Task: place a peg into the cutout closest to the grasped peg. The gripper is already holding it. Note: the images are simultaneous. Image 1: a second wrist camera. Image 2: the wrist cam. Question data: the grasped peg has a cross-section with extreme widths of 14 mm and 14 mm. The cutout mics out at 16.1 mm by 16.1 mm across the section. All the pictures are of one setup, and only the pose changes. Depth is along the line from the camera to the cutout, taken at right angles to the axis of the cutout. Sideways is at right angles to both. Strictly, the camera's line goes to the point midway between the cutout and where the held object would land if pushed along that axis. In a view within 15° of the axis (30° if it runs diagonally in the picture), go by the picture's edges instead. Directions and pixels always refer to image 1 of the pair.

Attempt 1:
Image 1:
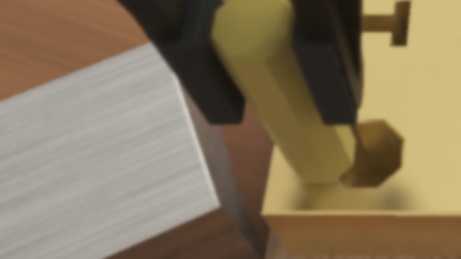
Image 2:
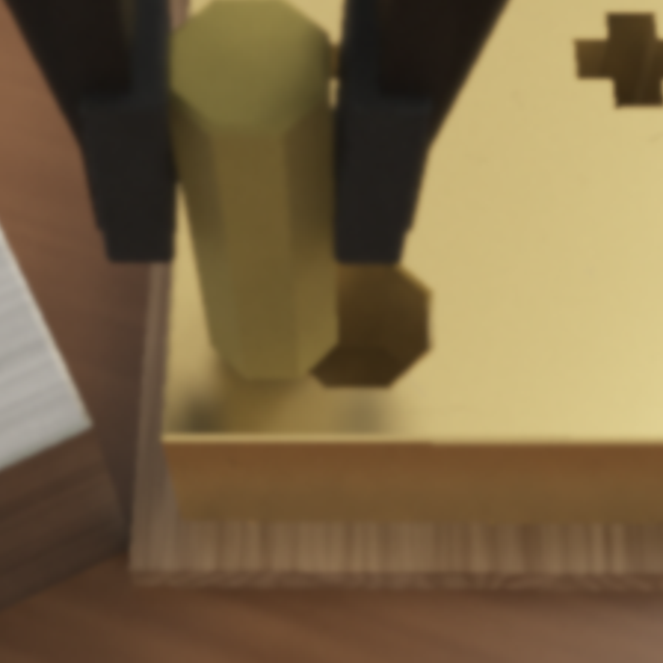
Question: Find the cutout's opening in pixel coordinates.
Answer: (364, 153)

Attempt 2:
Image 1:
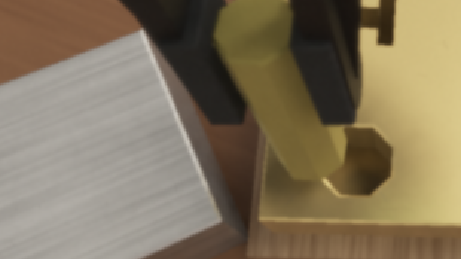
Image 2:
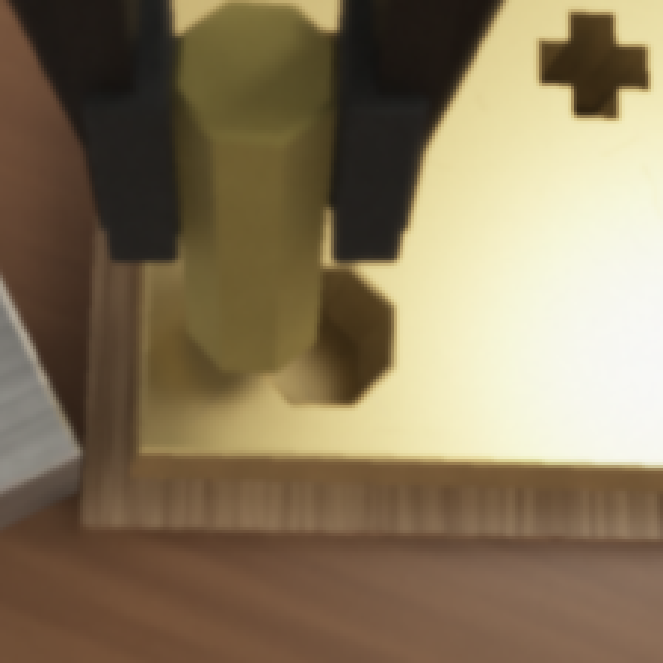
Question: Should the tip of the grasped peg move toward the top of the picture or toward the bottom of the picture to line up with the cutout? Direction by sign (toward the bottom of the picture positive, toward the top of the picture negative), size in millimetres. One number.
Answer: 0.1
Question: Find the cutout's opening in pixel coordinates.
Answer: (356, 160)

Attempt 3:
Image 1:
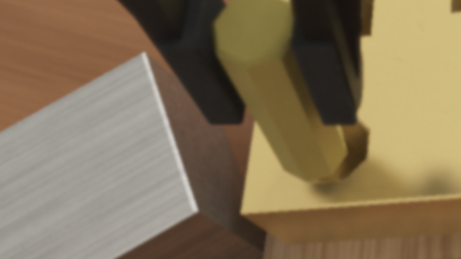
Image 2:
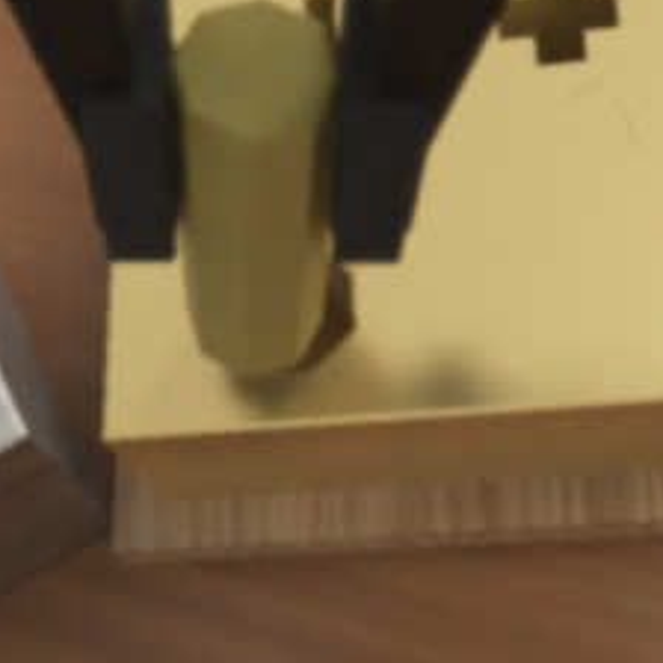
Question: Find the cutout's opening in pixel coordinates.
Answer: (333, 146)

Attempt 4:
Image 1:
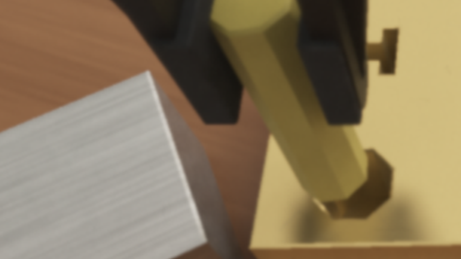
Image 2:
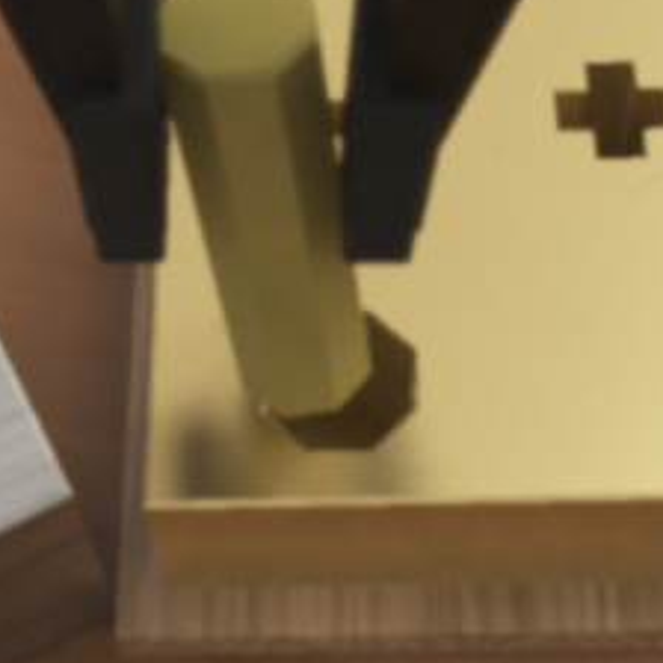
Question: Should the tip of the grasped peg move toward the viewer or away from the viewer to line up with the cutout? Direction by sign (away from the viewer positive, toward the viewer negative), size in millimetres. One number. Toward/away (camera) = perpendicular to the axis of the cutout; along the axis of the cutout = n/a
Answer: -2.6
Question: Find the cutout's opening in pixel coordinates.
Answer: (354, 183)

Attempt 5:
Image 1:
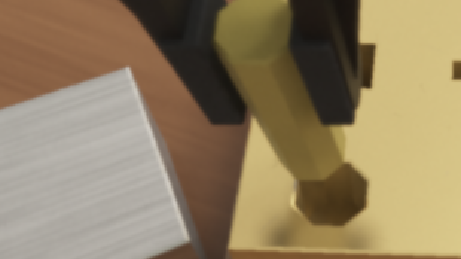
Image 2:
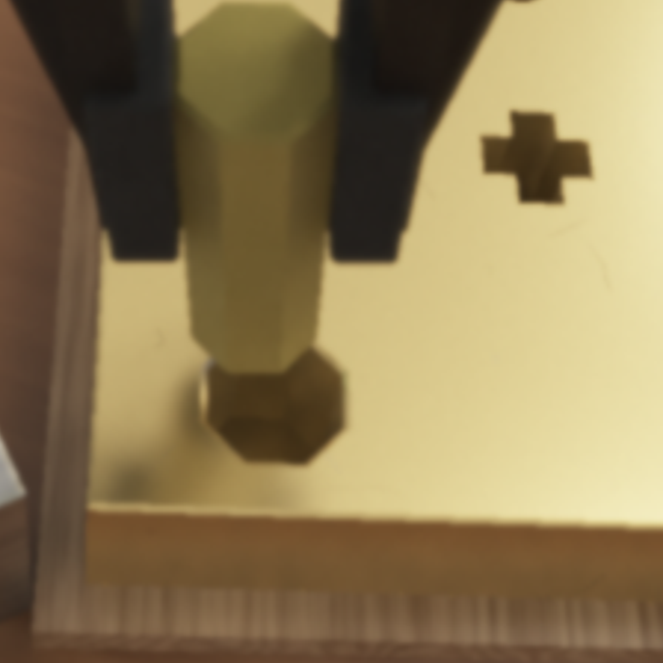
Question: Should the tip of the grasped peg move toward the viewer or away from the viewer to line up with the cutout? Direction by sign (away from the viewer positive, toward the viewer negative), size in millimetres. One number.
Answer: -5.1
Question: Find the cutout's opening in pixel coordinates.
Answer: (331, 191)

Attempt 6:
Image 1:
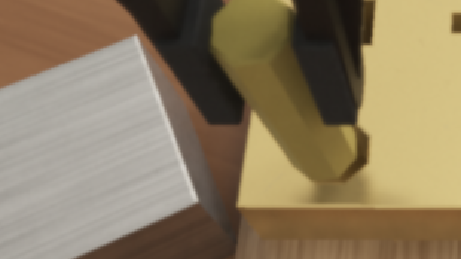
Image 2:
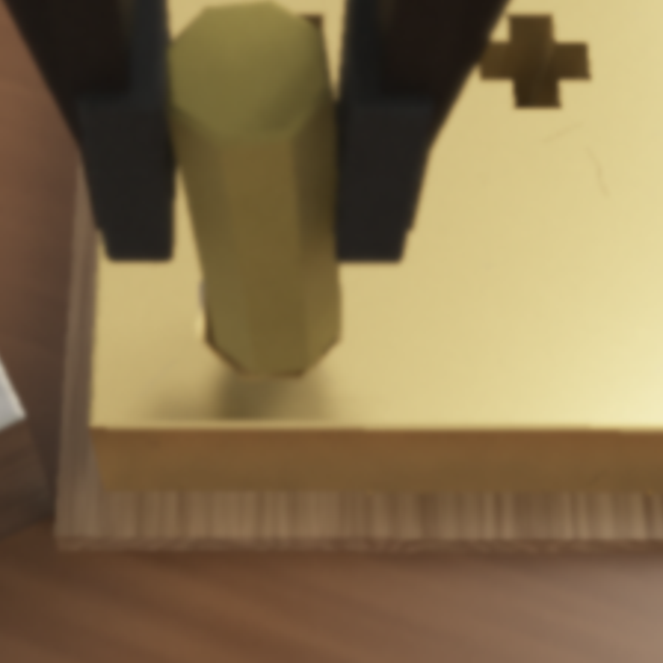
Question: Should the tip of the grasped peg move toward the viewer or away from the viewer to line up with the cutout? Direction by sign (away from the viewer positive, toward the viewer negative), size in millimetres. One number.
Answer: 5.2
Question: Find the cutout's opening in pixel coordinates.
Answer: (333, 149)
